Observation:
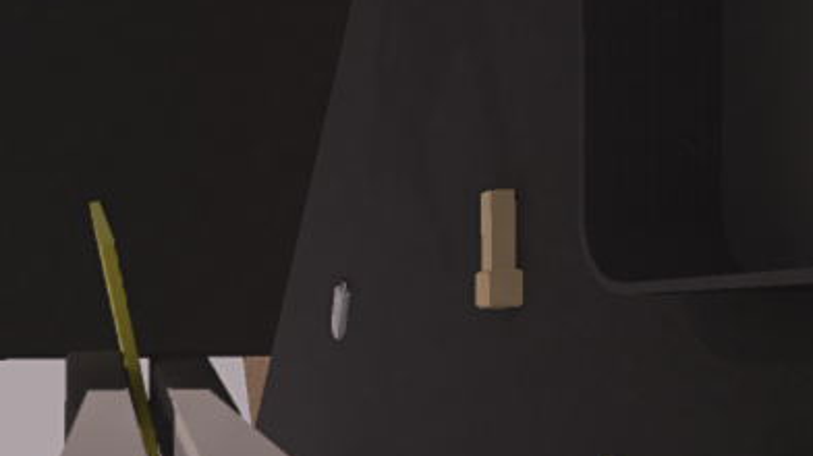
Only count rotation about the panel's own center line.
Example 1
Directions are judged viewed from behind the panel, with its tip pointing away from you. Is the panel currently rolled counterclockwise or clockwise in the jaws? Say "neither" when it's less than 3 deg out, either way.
counterclockwise
